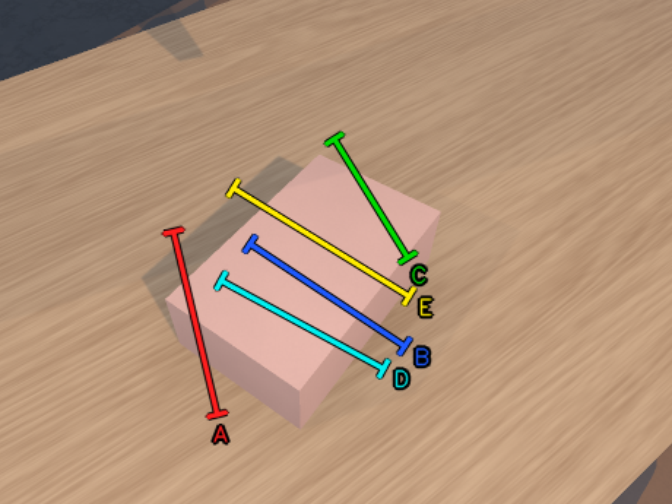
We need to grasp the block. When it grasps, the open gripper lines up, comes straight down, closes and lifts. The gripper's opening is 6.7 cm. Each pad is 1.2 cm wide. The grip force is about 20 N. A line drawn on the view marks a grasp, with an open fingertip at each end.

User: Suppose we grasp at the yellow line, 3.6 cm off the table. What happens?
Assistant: The fingers miss it, and close on air.
